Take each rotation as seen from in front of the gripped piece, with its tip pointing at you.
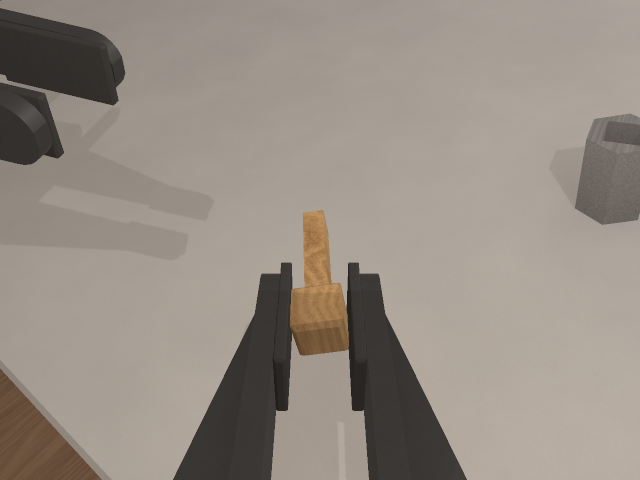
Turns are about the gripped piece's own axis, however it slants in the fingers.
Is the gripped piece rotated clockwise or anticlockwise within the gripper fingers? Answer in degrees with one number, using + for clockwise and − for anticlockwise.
10

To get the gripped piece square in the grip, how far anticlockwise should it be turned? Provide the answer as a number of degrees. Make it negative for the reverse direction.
10
